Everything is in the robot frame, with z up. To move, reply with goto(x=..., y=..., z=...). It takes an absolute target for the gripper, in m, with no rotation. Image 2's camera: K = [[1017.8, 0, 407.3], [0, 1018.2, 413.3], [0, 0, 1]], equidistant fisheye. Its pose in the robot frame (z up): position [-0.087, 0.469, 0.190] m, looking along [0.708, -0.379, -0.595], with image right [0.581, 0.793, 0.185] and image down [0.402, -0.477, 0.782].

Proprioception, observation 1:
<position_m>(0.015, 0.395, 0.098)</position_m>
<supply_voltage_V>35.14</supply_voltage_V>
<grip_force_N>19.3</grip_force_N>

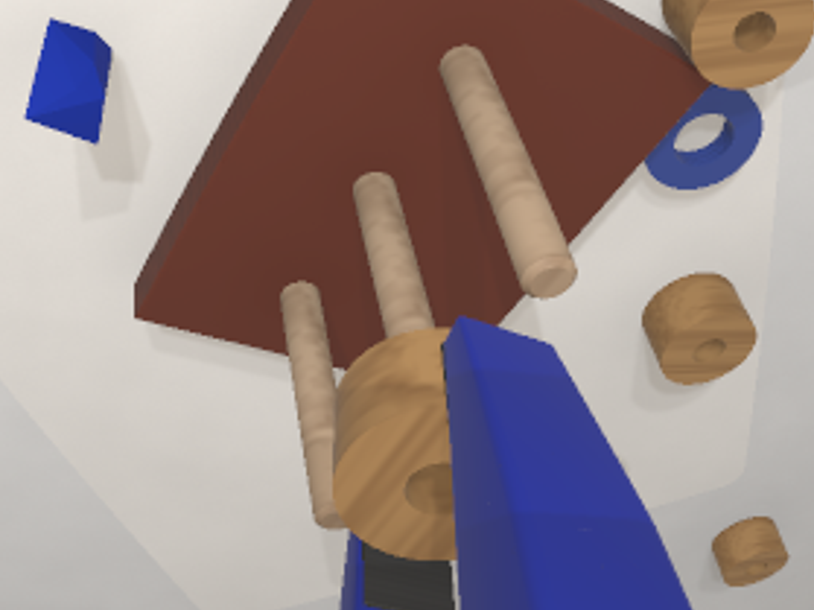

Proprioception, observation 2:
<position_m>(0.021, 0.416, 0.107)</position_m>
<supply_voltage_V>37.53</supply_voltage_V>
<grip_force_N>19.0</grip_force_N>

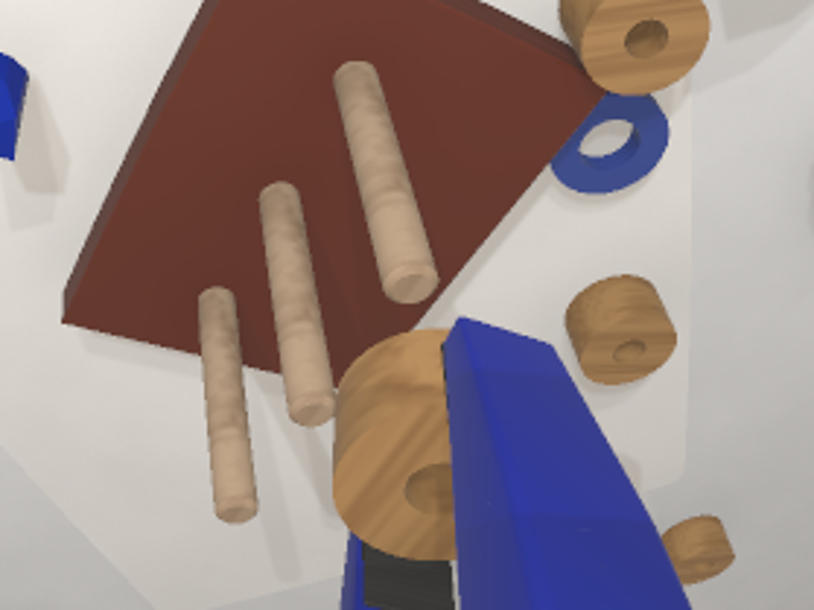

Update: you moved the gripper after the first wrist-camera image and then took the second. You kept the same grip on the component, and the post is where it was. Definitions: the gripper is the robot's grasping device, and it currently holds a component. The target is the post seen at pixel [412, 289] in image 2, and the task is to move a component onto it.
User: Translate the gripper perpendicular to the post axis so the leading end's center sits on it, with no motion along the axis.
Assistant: goto(x=0.022, y=0.417, z=0.107)
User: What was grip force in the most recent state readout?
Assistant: 19.0 N
